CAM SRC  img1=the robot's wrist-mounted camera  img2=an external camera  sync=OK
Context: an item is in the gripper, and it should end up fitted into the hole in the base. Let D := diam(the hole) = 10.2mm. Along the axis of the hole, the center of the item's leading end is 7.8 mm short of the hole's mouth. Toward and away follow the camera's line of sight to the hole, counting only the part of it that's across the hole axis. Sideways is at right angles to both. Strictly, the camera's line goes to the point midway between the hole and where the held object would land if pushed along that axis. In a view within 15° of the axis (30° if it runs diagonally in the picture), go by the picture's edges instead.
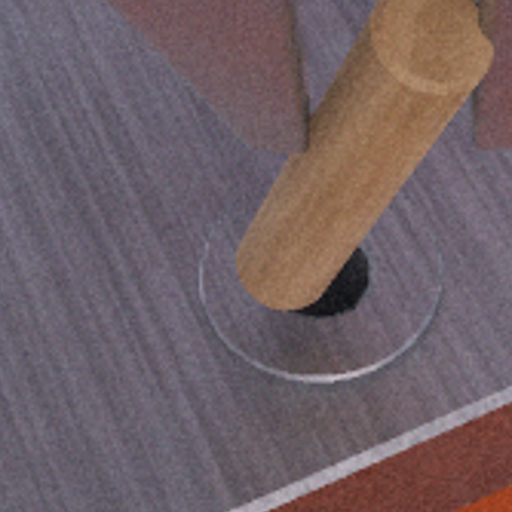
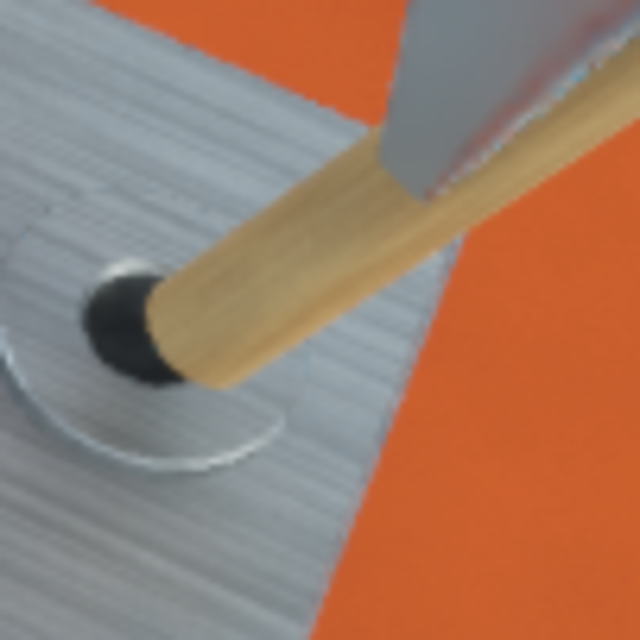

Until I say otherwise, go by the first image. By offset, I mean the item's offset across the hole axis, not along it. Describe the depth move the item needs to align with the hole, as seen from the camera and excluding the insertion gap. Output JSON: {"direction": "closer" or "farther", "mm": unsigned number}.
{"direction": "farther", "mm": 3.7}
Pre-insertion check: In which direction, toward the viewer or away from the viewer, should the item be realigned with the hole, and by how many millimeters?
Away from the viewer, 3.7 mm
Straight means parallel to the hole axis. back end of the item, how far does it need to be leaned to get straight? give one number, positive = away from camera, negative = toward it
+12°
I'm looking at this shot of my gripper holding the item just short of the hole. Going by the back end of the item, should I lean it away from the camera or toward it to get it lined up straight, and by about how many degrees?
Away from the camera, 12°
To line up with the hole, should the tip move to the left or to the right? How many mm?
Right, 3.8 mm
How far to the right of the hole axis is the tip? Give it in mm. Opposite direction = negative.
-3.8
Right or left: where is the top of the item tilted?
right
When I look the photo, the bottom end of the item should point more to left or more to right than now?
right
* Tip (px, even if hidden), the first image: (282, 266)
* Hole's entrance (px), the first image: (320, 269)
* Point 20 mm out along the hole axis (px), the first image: (311, 163)
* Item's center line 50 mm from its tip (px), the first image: (428, 42)
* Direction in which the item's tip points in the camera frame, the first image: [-0.25, 0.40, 0.88]
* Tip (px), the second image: (193, 337)
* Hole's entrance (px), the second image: (152, 323)
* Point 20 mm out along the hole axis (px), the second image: (245, 199)
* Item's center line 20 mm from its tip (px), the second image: (375, 210)
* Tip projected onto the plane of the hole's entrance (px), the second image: (158, 382)
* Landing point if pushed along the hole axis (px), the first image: (287, 304)
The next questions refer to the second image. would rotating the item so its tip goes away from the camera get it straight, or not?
yes
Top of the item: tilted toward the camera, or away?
Away
